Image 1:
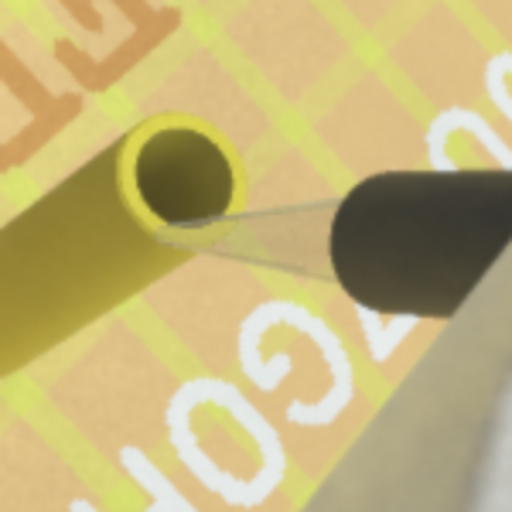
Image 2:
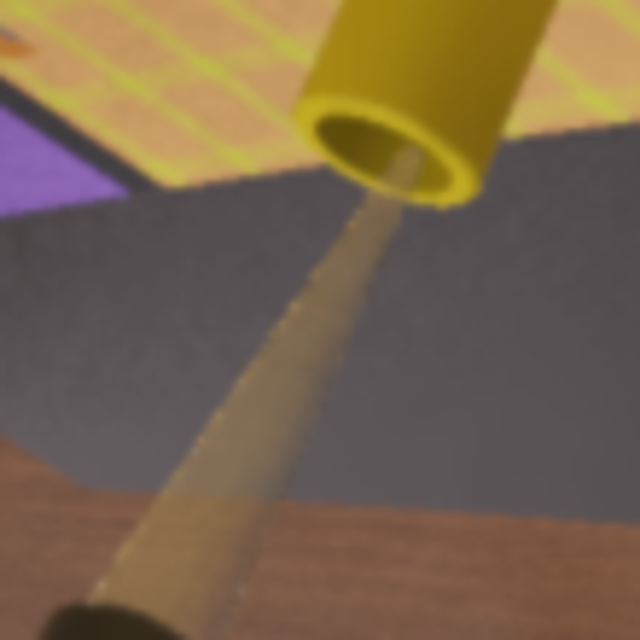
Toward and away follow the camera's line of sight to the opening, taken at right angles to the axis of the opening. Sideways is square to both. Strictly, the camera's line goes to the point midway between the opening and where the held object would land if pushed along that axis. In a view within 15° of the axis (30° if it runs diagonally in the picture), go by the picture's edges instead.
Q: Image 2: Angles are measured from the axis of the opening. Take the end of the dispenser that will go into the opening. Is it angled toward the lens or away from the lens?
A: Away from the lens
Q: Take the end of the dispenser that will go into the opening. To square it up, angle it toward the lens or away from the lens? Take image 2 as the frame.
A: Toward the lens
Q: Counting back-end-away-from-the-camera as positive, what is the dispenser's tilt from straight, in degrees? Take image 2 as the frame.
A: -18 degrees
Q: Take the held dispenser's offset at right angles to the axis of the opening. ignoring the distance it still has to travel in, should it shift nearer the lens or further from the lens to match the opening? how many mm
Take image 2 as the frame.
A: further from the lens, 8 mm
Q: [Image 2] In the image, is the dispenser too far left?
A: No
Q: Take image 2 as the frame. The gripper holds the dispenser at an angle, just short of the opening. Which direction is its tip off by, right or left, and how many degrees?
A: Right, 4 degrees
